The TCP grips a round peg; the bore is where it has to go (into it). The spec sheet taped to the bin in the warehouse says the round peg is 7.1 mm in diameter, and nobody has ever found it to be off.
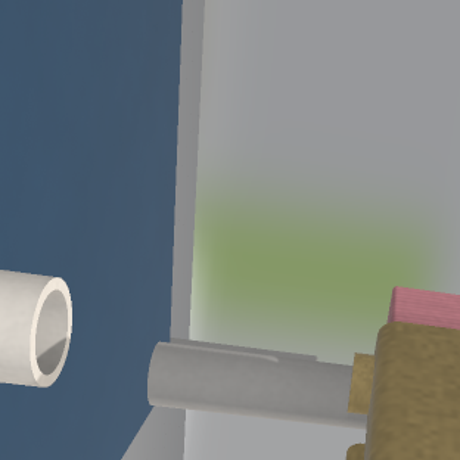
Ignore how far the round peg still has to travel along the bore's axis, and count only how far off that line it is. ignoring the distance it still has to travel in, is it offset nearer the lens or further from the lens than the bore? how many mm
further from the lens, 3.0 mm
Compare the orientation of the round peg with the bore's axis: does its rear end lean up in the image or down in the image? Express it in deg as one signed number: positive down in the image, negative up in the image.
0.0
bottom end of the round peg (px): (156, 373)
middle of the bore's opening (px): (52, 332)
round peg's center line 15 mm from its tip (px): (293, 389)
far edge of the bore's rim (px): (67, 335)
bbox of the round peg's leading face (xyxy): [147, 341, 164, 405]
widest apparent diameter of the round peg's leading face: 64 px
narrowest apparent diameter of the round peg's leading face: 15 px
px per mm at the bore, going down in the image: 9.6
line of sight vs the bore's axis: 71.2 deg
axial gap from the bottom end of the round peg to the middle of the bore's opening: 10.2 mm
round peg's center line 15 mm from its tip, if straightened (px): (293, 389)
